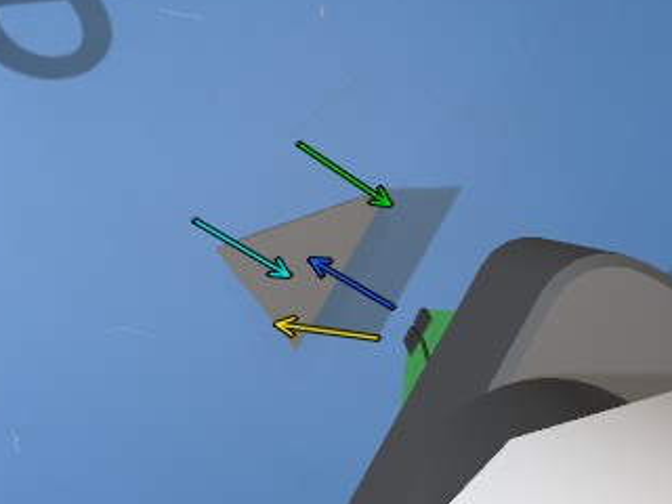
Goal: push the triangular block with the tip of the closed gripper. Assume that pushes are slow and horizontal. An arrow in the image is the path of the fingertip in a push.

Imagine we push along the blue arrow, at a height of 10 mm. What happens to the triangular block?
It slides along with almost no turn.
